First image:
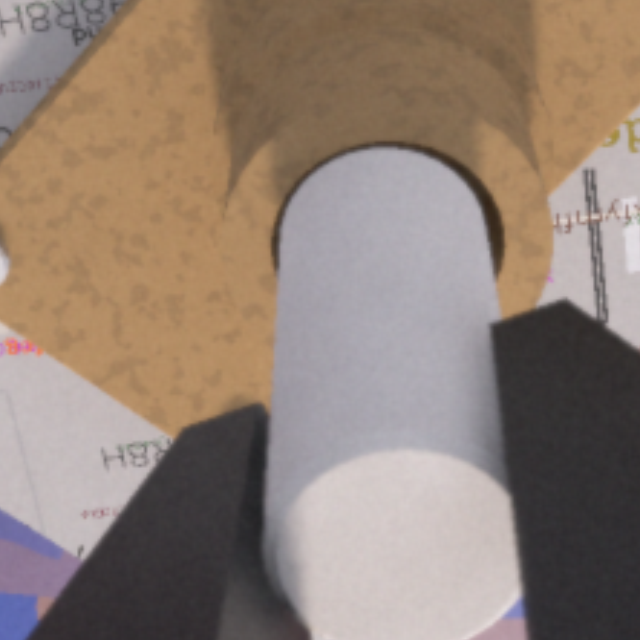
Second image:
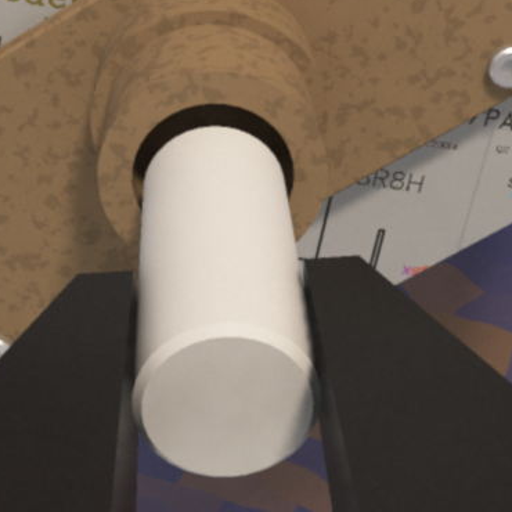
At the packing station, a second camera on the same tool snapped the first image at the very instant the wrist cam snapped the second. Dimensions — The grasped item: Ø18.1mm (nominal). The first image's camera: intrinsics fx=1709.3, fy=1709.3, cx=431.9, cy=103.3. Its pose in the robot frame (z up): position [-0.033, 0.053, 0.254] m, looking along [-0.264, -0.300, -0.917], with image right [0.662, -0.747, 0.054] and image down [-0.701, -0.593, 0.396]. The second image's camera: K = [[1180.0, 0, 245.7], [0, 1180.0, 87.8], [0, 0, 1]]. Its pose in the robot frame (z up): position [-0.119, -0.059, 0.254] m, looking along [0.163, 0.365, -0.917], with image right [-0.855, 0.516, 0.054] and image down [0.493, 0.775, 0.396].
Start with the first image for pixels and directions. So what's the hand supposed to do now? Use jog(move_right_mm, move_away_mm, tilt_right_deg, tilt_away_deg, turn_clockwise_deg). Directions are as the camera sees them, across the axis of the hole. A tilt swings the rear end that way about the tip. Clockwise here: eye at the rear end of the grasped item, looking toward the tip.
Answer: jog(0.4, 1.2, 0, 0, 0)
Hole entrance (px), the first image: (388, 247)
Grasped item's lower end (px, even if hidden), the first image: (383, 236)
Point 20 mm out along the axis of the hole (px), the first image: (396, 368)
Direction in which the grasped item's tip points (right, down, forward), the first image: [-0.05, -0.40, 0.92]
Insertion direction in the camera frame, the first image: [-0.05, -0.40, 0.92]
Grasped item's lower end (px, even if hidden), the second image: (214, 187)
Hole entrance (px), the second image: (213, 177)
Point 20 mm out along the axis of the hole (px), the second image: (218, 259)
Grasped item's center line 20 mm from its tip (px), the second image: (219, 270)
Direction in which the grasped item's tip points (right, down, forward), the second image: [-0.05, -0.40, 0.92]
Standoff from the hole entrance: 0.2 mm
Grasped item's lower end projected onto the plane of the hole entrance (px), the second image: (214, 186)
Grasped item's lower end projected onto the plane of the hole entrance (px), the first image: (383, 235)
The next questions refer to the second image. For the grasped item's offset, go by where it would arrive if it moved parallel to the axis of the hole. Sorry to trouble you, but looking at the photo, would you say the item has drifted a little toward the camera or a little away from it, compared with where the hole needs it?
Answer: away
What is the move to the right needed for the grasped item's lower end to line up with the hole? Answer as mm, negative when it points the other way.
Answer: 0.0
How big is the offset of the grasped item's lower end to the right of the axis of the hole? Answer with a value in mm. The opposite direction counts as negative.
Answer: 0.0
